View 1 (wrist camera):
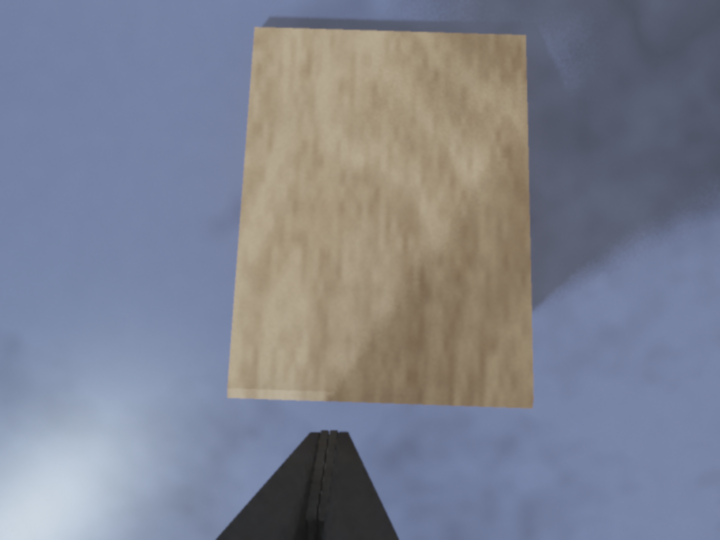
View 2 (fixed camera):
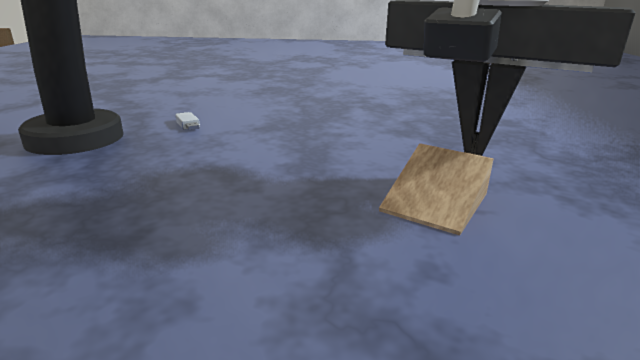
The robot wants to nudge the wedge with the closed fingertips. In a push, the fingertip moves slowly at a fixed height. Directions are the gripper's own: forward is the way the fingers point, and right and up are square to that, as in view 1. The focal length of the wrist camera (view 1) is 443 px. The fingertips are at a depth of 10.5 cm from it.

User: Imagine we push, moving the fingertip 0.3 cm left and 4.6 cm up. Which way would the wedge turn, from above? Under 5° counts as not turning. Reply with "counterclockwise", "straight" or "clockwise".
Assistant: clockwise

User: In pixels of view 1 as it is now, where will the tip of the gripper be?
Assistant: [306, 253]

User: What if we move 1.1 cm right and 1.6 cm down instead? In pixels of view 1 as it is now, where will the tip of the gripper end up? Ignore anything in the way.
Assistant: [378, 501]
